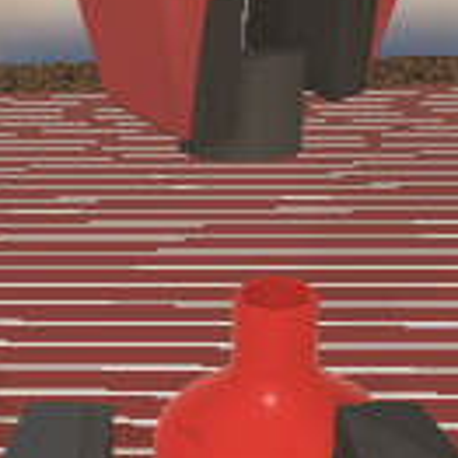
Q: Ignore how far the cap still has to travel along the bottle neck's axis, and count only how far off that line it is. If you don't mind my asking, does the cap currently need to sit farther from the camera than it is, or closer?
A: closer

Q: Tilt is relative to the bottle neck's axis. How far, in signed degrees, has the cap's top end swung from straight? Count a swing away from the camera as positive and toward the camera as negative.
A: +7.3°

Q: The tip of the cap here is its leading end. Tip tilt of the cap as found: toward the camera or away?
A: As found, the tip is tilted 7.3° toward the camera.

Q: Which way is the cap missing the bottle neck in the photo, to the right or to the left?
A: It's missing it to the left.

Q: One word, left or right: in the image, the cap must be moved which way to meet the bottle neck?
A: right
